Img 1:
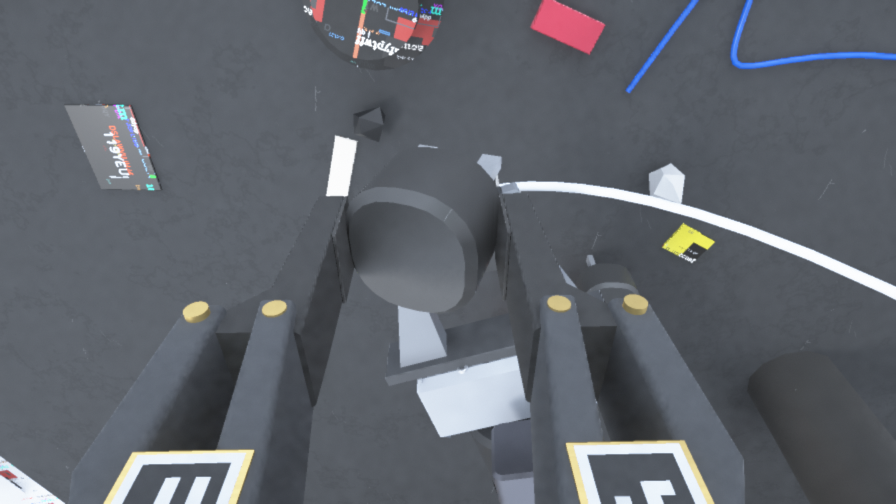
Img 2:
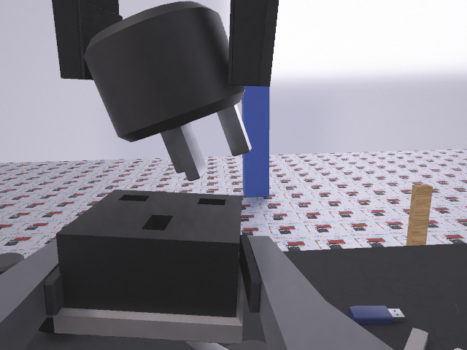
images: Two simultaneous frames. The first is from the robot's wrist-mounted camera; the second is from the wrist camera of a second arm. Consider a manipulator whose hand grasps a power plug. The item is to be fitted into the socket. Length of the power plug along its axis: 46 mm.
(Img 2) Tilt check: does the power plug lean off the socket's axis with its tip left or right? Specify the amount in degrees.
right, 21 degrees
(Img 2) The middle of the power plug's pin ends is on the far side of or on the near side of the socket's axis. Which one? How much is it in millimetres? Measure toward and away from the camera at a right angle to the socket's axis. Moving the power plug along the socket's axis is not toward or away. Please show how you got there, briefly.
Img 2: tip at (205, 169), socket at (165, 211)
Img 1: tip at (460, 180), socket at (454, 241)
Let g be the gap along the axis, d the offset away from img 2's camera, and s the offset to the right in img 2
s ≈ 11.5 mm
In img 2 it looks 13.2 mm out along the axis: 0.94 g + 0.34 d - 0.02 s = 13.2
In img 1 it looks -20.9 mm out along the axis: 0.54 g - 0.8 d - 0.25 s = -20.9
Solving: g = 4.9 mm, d = 25.9 mm
Answer: far side, 25.9 mm
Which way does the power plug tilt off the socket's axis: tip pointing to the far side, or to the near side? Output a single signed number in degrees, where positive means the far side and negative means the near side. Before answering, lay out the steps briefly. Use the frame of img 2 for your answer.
If it were straight, the power plug would be seen about 77° from end-on
It's seen about 80° from end-on
Its tail end leans 80 - 77 = 3° to the far side, so its tip points to the near side
Answer: -3
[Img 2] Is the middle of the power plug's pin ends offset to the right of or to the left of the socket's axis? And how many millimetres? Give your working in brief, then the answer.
Tip at (205, 169), socket at (165, 211)
Gap along the axis ≈ 4.9 mm
Pushed straight in, it lands at (205, 184)
Its miss has a component of 39.5 px right
Scale that way ≈ 3.44 px/mm
Offset = 39.5 / 3.44 = 11.5 mm
Answer: right, 11.5 mm
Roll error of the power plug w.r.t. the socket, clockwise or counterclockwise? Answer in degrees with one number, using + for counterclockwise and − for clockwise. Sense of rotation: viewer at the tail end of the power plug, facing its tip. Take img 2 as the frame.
-11
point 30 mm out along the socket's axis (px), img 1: (457, 291)
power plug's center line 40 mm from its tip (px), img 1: (414, 248)
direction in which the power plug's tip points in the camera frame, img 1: [0.34, -0.59, 0.74]
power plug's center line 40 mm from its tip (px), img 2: (159, 48)
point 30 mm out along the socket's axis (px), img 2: (164, 90)
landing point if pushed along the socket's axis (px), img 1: (459, 174)
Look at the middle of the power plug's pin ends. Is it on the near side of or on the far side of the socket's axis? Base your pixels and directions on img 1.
near side
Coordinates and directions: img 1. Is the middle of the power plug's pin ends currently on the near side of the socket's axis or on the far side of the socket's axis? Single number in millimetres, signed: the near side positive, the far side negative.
28.0
